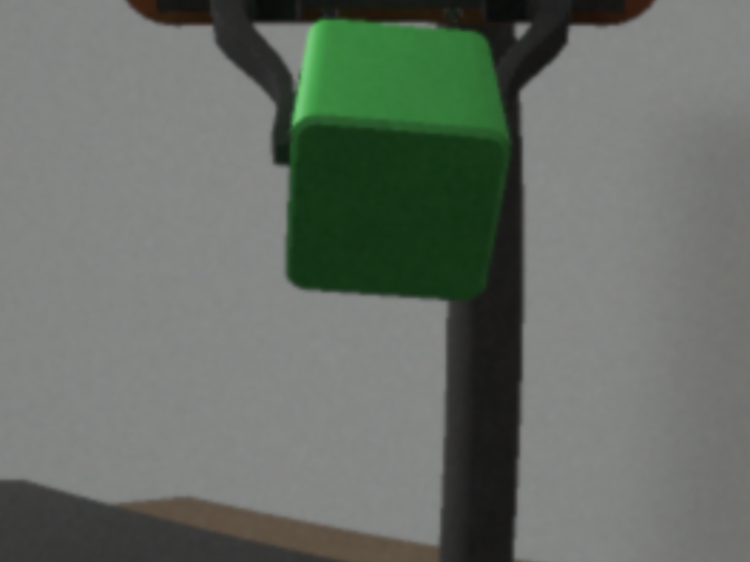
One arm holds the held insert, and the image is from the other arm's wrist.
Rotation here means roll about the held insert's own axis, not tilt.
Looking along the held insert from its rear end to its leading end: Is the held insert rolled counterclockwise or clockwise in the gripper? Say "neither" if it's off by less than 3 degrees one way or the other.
counterclockwise
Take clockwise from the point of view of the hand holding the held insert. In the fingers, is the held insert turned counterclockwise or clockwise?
counterclockwise
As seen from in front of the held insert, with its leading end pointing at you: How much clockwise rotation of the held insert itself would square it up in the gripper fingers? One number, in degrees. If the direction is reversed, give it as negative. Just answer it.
-5
